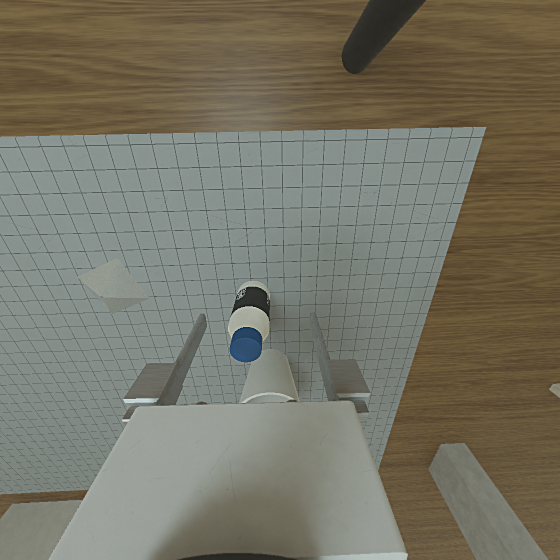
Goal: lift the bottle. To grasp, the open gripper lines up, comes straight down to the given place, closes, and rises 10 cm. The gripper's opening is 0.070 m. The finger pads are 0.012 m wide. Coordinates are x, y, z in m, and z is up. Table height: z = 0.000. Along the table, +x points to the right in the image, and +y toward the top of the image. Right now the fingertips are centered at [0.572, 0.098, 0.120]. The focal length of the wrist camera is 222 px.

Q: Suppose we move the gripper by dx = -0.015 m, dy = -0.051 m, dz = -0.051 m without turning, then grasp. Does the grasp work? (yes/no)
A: yes

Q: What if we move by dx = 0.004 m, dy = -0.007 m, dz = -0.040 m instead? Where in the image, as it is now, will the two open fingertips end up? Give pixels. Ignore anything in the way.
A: [225, 298] and [306, 297]

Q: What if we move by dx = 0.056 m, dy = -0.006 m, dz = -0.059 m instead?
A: [284, 287] and [357, 286]
